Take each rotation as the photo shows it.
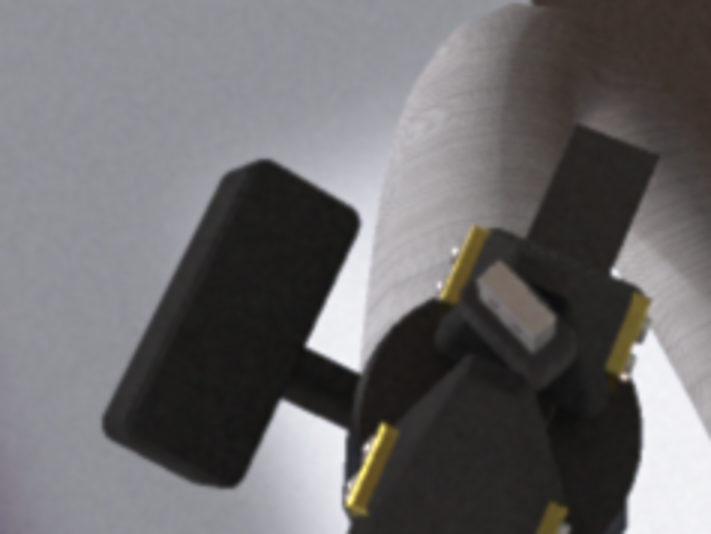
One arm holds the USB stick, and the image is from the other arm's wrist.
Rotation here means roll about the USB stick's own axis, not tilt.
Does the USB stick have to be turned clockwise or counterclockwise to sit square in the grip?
Counterclockwise
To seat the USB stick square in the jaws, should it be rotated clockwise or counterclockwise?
Counterclockwise
